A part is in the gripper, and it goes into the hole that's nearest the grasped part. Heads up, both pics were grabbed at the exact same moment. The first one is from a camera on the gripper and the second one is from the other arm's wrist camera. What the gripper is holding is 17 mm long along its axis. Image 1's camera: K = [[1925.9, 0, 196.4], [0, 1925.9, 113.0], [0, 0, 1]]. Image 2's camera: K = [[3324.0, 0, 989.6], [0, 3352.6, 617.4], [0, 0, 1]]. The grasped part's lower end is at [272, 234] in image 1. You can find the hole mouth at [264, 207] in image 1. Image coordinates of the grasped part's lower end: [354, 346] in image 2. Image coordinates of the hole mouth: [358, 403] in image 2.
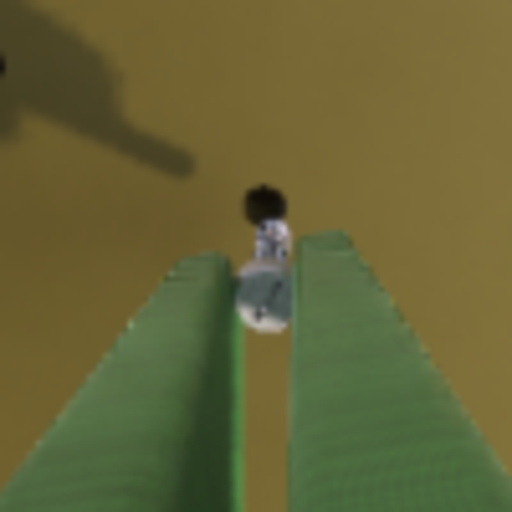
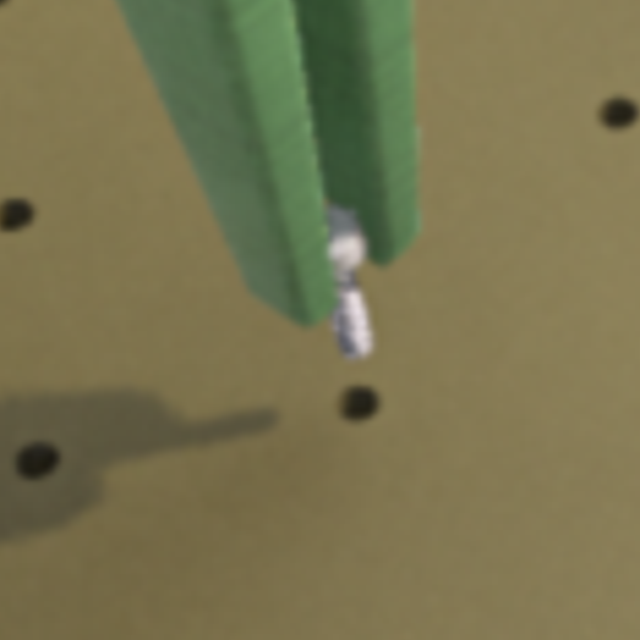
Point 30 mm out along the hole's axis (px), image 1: [252, 321]
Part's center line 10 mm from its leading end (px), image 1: [269, 272]
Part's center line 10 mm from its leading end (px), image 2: [338, 277]
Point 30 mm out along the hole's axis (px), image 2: [307, 195]
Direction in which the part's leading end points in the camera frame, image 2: [-0.01, 0.54, 0.84]
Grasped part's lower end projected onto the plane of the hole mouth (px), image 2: [367, 398]
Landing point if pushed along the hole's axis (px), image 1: [275, 208]

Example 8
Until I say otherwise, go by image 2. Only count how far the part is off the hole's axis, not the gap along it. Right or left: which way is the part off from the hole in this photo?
It's off to the right.

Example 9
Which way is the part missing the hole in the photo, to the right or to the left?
It's missing it to the right.
